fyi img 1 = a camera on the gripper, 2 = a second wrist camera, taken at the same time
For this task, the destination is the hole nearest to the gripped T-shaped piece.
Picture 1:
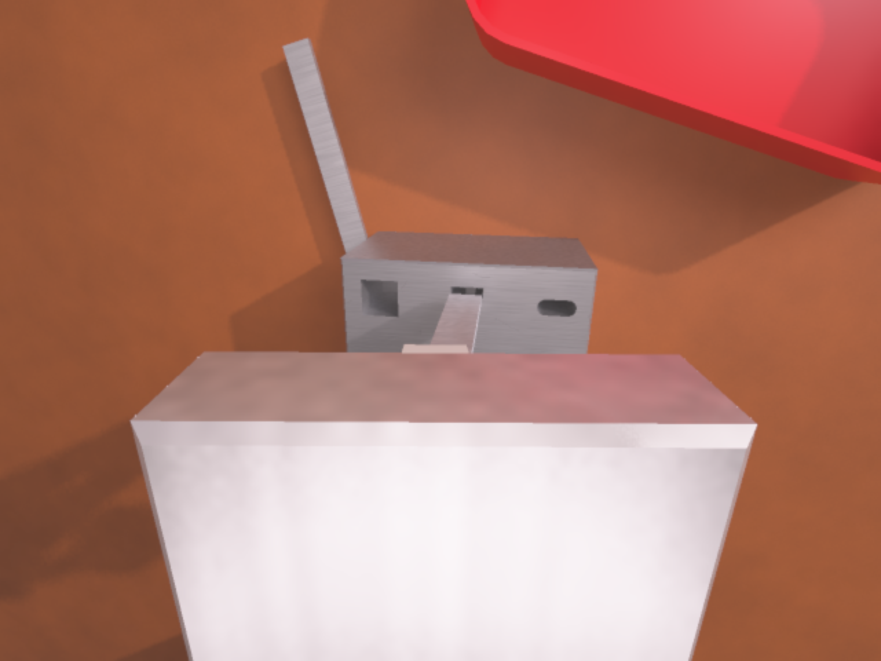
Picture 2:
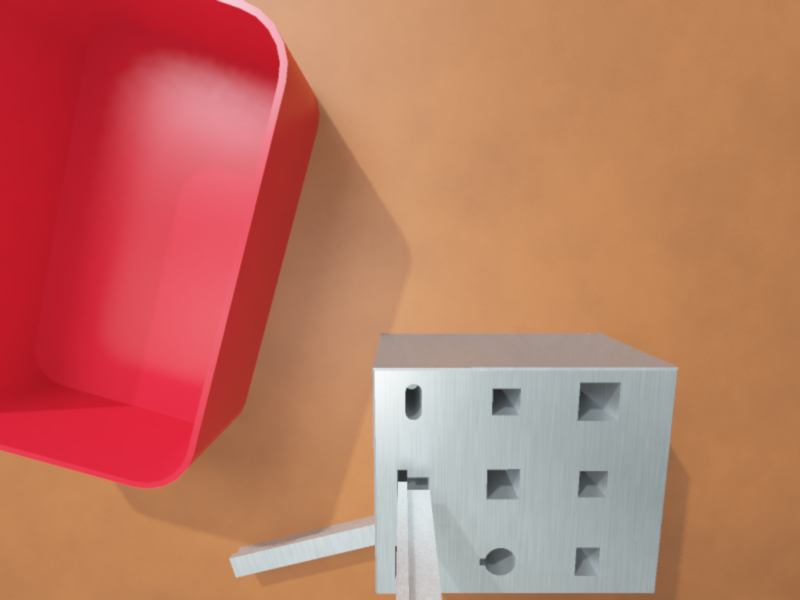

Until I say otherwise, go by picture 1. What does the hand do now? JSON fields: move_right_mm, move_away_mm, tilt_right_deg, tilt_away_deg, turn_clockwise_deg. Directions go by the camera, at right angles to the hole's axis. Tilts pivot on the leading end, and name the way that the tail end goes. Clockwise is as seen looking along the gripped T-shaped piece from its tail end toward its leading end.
{"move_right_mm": -0.2, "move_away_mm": 0.0, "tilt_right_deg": 0, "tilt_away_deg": 0, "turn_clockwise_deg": 0}
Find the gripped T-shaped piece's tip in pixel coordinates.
(465, 309)
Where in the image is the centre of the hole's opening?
(466, 303)
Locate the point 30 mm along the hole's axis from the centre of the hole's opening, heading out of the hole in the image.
(457, 332)
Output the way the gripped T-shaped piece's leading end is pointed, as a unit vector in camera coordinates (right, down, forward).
[0.14, -0.35, 0.93]
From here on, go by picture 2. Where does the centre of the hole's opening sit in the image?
(413, 484)
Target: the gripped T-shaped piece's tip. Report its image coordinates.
(413, 496)
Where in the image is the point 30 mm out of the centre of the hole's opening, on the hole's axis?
(415, 543)
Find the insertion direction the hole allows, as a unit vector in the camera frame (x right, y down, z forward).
[0.00, -0.15, 0.99]
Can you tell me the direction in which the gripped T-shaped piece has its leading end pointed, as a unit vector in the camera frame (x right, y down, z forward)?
[0.00, -0.14, 0.99]
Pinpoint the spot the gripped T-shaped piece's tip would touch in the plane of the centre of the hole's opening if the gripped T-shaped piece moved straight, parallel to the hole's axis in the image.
(413, 484)
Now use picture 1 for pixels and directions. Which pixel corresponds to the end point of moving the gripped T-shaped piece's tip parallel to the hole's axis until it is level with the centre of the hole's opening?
(466, 303)
